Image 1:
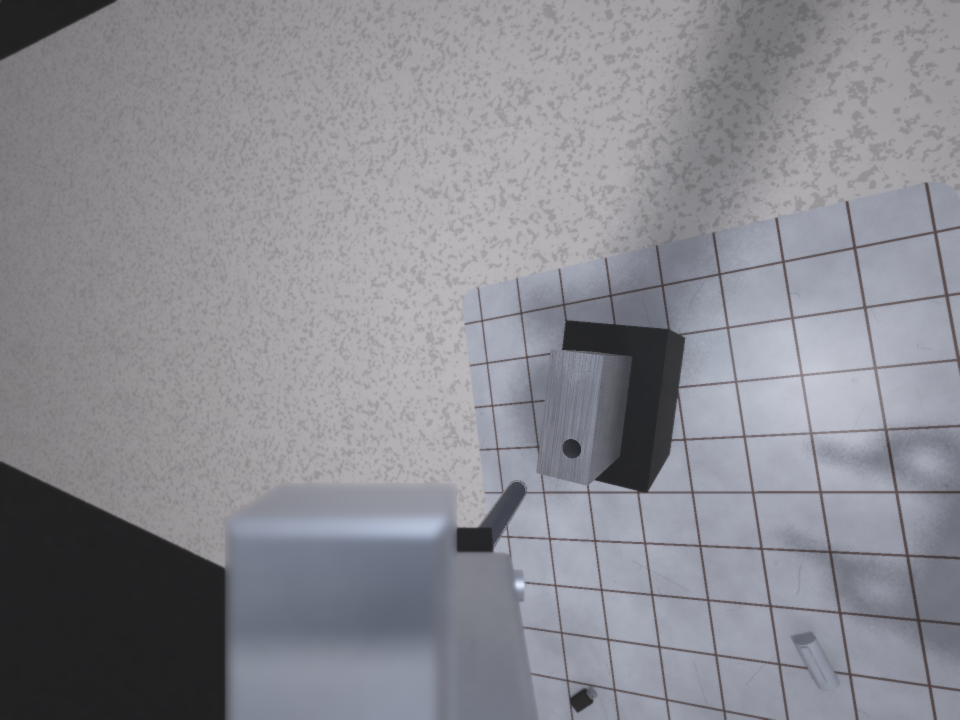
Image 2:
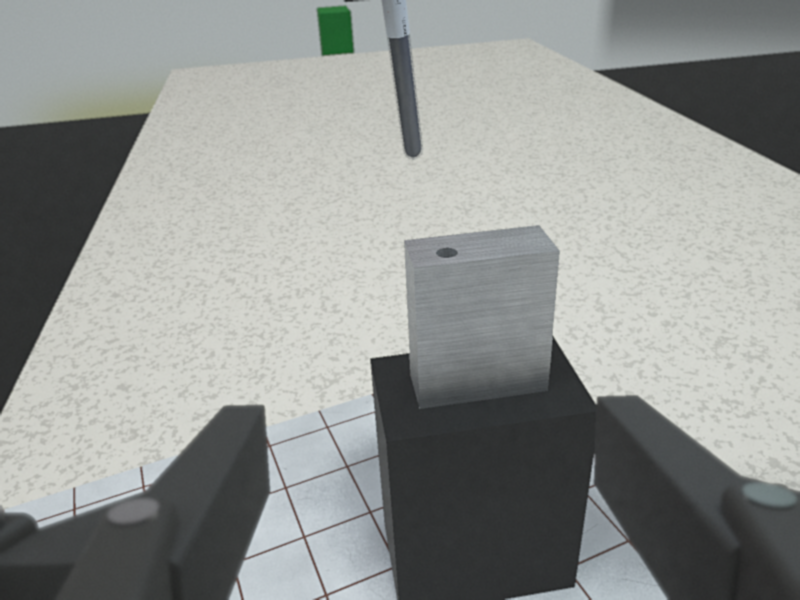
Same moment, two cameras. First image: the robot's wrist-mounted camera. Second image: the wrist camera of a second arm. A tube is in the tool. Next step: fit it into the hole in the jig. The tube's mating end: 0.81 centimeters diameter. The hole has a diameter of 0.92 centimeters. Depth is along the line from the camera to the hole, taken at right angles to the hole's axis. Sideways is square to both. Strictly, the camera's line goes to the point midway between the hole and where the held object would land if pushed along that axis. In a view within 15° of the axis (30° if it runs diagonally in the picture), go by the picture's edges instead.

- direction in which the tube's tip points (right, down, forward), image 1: [0.33, -0.13, 0.93]
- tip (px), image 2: (414, 158)
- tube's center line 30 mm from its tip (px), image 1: (497, 519)
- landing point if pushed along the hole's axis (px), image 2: (417, 246)
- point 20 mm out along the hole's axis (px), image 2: (446, 208)
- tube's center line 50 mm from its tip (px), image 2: (397, 31)

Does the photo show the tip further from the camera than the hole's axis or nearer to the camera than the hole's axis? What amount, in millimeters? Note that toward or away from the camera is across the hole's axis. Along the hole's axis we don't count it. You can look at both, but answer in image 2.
further, 7 mm

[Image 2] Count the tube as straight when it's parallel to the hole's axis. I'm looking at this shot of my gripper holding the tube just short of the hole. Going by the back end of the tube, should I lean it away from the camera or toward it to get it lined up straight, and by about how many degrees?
Away from the camera, 10.0°
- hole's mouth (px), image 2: (446, 252)
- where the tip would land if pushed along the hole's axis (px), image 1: (551, 466)
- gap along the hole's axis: 39 mm
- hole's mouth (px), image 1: (571, 448)
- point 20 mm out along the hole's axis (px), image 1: (558, 456)

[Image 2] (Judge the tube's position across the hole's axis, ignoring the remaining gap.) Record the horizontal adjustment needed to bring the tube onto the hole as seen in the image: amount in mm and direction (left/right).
12 mm right

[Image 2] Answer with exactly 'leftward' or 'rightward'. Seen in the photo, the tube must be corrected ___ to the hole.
rightward
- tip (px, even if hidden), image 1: (519, 486)

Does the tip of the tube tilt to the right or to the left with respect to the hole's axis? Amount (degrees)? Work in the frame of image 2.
right, 4.4 degrees

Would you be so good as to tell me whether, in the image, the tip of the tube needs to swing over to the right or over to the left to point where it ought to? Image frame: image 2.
It needs to swing 4.4° over to the left.

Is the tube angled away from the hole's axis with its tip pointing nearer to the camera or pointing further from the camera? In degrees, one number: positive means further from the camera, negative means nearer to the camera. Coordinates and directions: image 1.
2.7

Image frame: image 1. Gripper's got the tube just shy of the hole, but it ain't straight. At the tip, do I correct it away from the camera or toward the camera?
Toward
